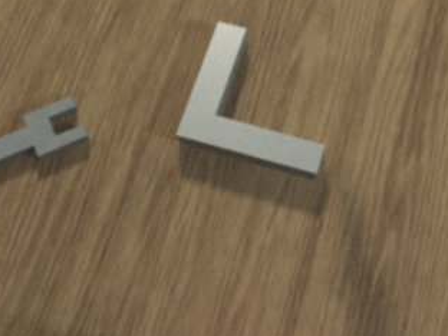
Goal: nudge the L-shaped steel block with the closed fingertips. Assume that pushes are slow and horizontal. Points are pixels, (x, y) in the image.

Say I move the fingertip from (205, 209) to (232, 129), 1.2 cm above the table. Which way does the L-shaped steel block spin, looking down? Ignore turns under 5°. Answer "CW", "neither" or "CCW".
neither
